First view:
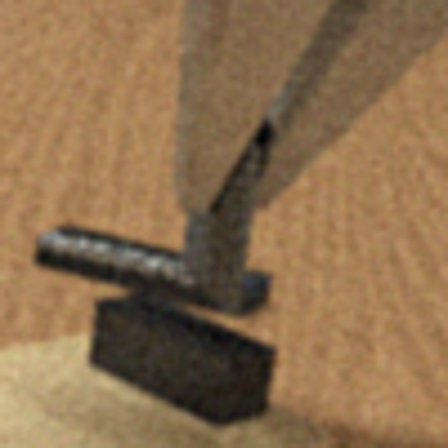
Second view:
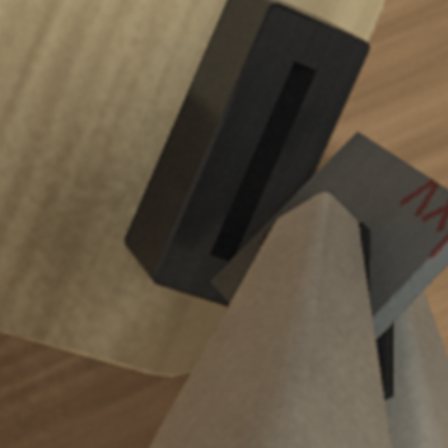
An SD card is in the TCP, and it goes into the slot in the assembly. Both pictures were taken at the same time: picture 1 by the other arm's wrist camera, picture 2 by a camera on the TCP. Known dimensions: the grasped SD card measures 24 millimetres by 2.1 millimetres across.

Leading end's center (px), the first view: (209, 292)
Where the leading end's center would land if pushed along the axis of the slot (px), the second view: (270, 193)
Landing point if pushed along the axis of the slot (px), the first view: (204, 326)
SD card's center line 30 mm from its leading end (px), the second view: (390, 298)
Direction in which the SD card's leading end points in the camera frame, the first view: [-0.03, 0.94, 0.35]
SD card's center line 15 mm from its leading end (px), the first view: (218, 217)
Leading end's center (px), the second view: (289, 211)
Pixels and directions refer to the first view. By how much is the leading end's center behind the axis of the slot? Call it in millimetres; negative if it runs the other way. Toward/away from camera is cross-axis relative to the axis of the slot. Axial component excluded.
-0.3
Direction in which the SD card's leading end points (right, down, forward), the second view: [-0.39, -0.28, 0.88]
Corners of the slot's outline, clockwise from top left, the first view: (132, 304), (143, 301), (237, 342), (225, 345)
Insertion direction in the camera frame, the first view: [-0.05, 0.94, 0.34]
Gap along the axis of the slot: 6.9 mm
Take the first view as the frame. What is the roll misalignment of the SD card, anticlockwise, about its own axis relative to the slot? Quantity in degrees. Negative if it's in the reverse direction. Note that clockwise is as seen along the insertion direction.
-23
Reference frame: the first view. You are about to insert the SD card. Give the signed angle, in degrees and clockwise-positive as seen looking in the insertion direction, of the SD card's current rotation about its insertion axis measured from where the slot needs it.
+23°
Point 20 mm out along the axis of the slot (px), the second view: (324, 214)
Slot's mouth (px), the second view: (262, 163)
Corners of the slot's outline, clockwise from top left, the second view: (294, 60), (317, 70), (232, 262), (209, 255)
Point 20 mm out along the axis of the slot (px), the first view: (197, 224)
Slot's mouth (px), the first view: (183, 323)
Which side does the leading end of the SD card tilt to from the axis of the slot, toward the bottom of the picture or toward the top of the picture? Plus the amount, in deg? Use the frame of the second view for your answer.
Down, 1°
